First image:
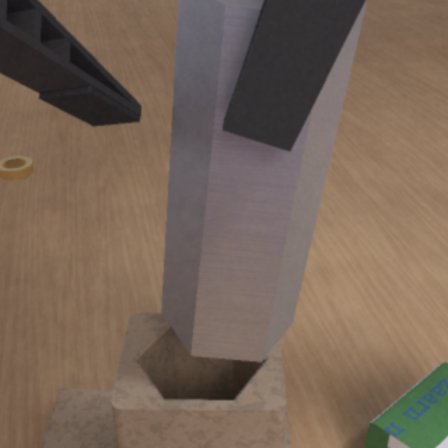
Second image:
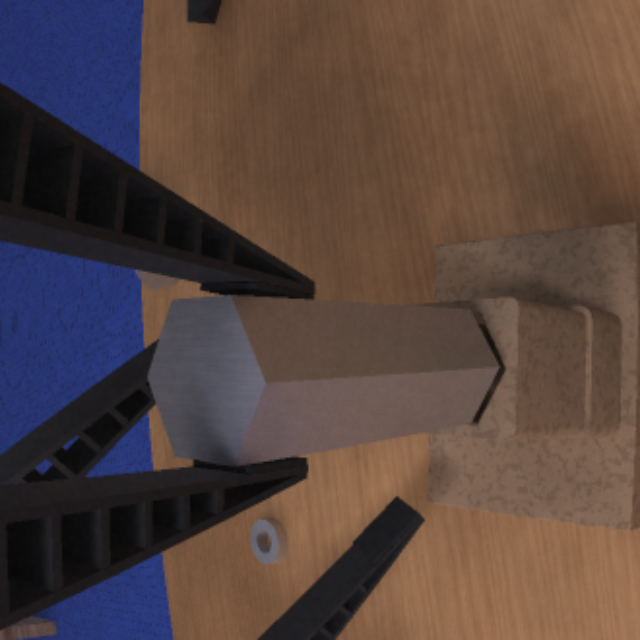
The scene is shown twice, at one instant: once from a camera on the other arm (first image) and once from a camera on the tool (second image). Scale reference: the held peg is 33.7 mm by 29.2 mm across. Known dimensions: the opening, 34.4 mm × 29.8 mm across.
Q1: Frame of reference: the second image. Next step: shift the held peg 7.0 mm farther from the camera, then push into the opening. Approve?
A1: Not yet. Swing the held peg's tail end 4° up in the image and 6° farther from the camera, pivoting on its tip. Then make that move, and push it straight in.

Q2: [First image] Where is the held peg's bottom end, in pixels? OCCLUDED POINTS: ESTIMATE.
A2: (227, 317)

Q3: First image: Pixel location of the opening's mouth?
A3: (201, 357)

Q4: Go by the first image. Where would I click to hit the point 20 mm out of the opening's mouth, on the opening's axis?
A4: (198, 296)

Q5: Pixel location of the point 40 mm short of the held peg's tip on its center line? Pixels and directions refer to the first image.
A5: (246, 180)

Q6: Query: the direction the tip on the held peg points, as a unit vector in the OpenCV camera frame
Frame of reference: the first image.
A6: [-0.08, 0.78, 0.62]

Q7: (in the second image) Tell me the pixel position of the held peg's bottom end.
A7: (442, 366)

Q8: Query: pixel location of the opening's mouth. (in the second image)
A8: (453, 368)

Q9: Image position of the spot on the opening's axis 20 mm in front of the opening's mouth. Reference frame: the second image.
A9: (406, 365)

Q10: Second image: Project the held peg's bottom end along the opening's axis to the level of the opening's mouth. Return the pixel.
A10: (473, 368)

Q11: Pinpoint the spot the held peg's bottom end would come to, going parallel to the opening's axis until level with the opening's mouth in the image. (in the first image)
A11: (227, 357)

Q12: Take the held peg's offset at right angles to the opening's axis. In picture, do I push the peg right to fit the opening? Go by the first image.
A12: No

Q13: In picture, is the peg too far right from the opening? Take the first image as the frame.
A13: Yes
